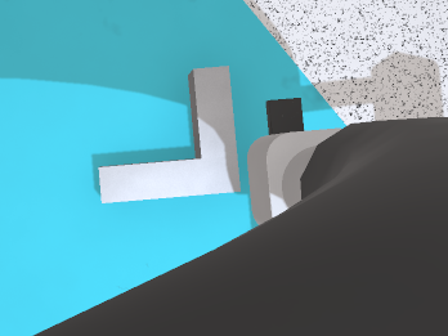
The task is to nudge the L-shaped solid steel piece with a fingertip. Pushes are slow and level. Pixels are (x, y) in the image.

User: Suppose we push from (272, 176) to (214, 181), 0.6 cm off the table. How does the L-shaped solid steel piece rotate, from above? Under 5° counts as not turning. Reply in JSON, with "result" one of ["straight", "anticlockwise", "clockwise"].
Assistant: {"result": "clockwise"}
